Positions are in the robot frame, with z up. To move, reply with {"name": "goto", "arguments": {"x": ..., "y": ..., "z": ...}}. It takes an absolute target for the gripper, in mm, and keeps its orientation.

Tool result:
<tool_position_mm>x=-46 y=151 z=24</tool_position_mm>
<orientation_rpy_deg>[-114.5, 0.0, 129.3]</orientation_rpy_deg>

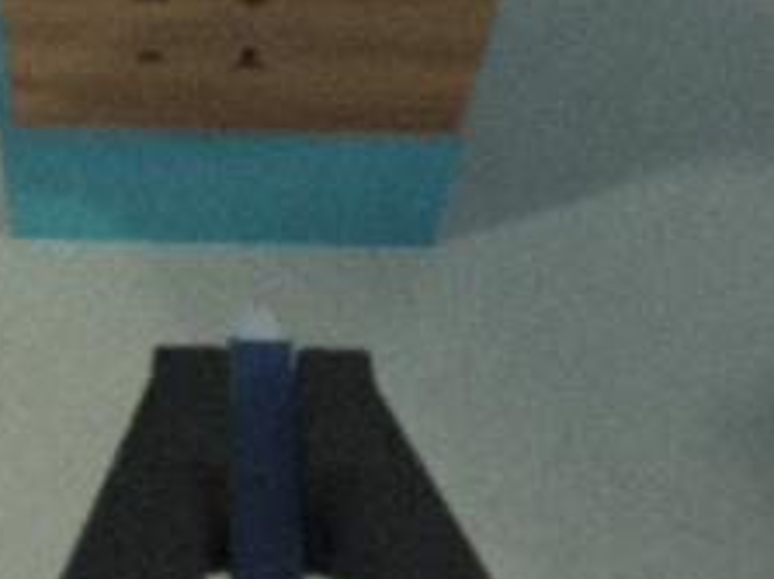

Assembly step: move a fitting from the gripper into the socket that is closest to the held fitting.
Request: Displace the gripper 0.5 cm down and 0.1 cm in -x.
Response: {"name": "goto", "arguments": {"x": -47, "y": 151, "z": 19}}
